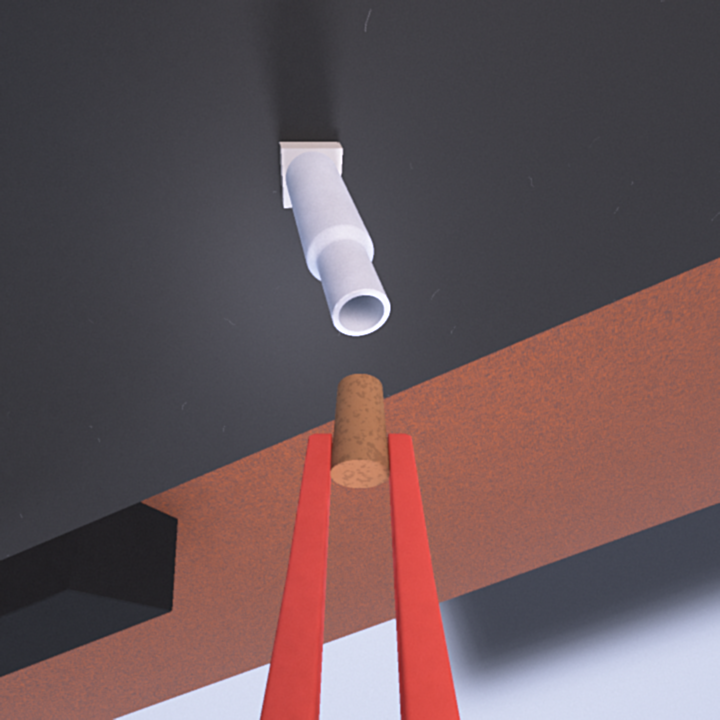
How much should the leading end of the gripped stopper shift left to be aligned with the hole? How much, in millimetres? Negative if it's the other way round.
-8.4
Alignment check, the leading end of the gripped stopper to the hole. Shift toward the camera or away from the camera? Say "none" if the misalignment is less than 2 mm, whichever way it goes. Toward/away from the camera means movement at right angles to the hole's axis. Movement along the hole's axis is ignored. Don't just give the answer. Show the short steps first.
Leading end at (359, 388), hole at (361, 314)
Gap along the axis ≈ 22.3 mm
Pushed straight in, it lands at (345, 341)
Its miss has a component of 21.0 px away from the camera
Scale that way ≈ 2.06 px/mm
Offset = 21.0 / 2.06 = 10.2 mm
Answer: toward
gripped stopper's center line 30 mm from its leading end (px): (359, 473)
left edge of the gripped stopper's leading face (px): (338, 391)
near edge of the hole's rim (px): (356, 296)
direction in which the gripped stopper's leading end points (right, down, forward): [0.00, -0.74, 0.68]
